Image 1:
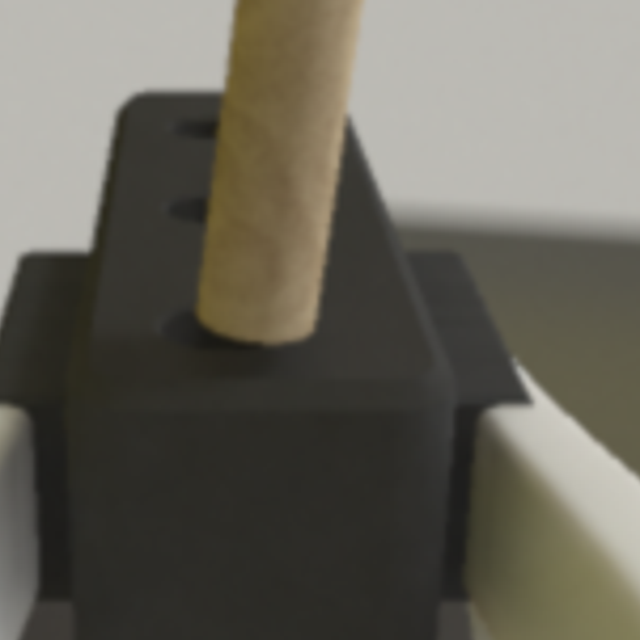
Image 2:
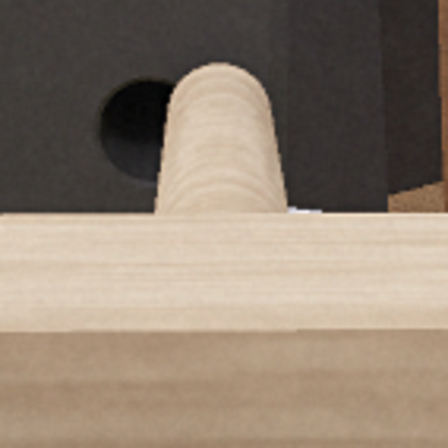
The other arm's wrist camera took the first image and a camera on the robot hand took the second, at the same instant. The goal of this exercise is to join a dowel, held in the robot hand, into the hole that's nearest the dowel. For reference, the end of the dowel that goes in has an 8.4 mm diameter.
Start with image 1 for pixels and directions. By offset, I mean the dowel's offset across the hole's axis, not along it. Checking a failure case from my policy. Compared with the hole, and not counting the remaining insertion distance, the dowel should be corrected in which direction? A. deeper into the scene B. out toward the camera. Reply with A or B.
A
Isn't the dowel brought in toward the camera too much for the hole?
Yes
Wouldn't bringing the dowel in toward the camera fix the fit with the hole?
No
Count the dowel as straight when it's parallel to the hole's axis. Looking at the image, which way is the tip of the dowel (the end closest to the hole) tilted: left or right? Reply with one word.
left
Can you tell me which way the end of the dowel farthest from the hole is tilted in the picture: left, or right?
Right
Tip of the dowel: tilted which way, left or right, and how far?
6.3° to the left
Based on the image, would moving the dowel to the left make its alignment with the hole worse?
No
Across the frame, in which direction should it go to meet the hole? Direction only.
left
